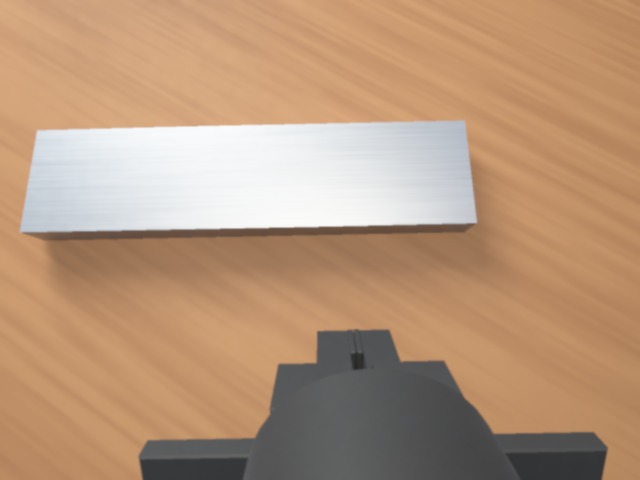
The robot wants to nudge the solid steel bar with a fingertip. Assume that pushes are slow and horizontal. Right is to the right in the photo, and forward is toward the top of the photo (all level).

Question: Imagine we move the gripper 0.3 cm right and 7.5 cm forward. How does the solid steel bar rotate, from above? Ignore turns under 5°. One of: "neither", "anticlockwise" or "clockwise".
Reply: anticlockwise

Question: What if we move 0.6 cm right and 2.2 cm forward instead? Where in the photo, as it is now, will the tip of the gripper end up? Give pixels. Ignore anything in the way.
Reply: (367, 289)

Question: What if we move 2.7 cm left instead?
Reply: (279, 348)
